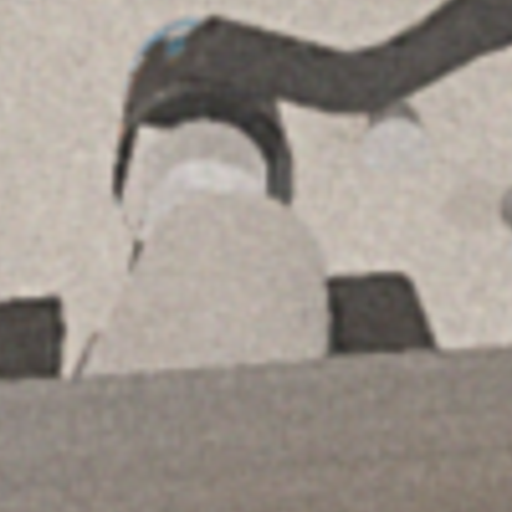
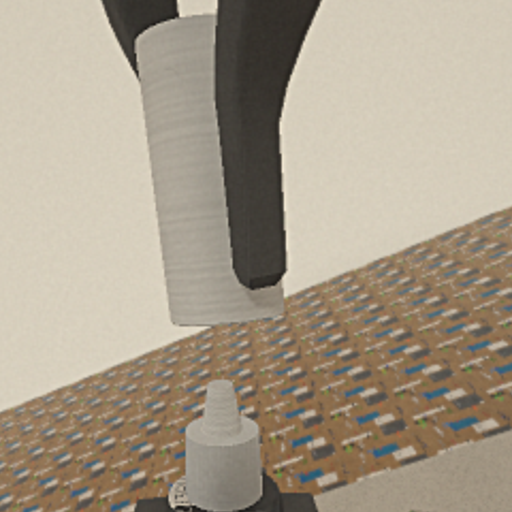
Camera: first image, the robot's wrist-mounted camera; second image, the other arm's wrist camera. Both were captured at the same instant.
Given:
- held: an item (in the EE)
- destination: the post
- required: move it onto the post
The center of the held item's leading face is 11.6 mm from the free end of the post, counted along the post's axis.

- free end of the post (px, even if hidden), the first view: (207, 247)
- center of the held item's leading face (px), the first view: (234, 282)
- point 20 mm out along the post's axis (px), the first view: (211, 332)
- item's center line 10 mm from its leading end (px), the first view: (220, 331)
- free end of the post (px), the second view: (220, 384)
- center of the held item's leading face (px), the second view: (227, 317)
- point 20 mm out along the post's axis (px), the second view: (215, 258)
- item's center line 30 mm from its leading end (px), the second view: (206, 91)
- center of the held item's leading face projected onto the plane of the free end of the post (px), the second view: (229, 388)
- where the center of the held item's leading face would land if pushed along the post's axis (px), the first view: (230, 237)
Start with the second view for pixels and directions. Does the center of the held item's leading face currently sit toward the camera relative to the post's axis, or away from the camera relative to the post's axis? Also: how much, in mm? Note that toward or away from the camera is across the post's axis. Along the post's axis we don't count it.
toward, 1.9 mm
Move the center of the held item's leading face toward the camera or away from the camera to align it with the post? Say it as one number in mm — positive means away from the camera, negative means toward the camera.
1.9
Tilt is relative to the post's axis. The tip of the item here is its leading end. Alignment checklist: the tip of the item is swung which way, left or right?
right
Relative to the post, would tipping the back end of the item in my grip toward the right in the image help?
Yes
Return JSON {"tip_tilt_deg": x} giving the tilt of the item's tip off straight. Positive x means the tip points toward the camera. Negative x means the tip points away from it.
{"tip_tilt_deg": 8}
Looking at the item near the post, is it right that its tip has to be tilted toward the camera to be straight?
No
